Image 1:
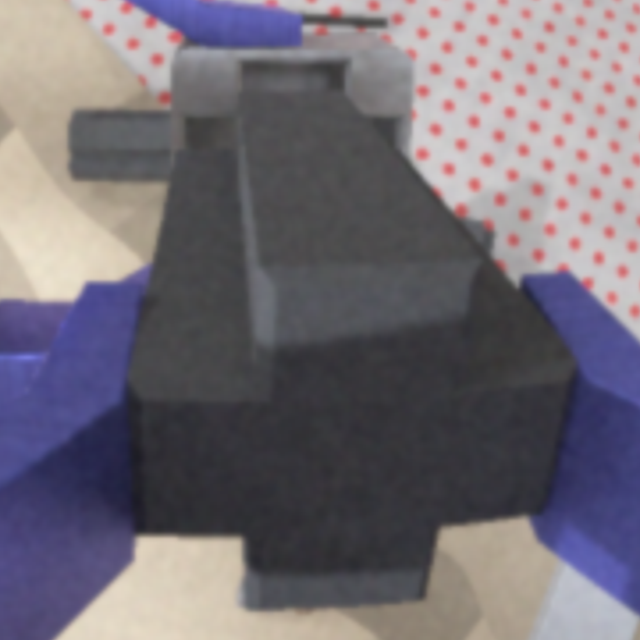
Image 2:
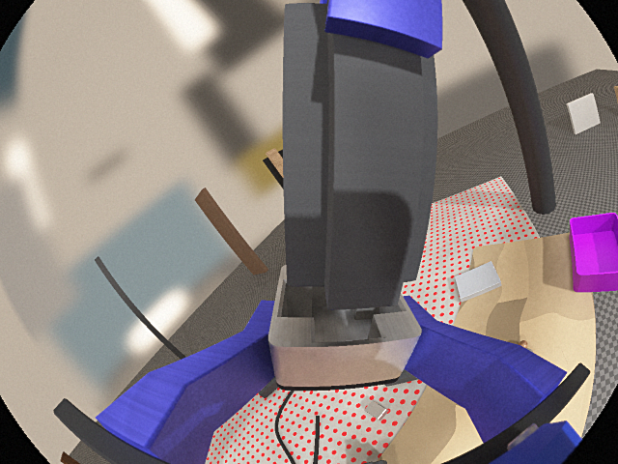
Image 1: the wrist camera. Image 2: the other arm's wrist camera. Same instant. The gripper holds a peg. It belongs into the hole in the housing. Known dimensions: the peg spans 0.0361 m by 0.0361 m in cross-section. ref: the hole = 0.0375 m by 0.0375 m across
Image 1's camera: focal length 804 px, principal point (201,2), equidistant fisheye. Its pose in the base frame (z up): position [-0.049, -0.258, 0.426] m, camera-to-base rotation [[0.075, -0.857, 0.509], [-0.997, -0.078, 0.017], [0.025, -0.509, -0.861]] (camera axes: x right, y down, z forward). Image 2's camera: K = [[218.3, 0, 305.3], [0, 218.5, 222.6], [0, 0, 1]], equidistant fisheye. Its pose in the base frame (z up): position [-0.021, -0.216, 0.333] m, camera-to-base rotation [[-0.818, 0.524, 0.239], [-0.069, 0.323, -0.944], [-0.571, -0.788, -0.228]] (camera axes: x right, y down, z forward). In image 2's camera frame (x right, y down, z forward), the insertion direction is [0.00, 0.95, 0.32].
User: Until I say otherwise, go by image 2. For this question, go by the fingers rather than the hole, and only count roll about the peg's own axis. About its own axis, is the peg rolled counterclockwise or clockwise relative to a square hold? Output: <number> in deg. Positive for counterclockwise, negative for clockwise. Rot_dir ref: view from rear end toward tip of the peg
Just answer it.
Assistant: 0.0

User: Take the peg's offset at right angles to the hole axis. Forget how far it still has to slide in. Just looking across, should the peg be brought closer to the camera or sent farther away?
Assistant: farther away

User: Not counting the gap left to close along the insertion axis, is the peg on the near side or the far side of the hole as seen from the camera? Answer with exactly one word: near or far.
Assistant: near

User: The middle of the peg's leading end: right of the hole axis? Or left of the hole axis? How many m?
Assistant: Right, 0.0021 m

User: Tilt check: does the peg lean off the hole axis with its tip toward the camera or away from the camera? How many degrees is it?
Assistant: 0.0°
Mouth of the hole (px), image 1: (291,169)
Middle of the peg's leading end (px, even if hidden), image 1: (286,196)
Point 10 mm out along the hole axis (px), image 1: (297,186)
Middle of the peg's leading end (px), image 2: (349,271)
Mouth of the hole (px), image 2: (340,295)
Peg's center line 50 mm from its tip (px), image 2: (358,93)
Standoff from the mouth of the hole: 0.0103 m
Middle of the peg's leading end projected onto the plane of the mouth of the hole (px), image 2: (346,298)
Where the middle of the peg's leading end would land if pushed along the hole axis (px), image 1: (282,178)

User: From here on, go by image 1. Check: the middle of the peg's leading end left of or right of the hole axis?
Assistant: Left
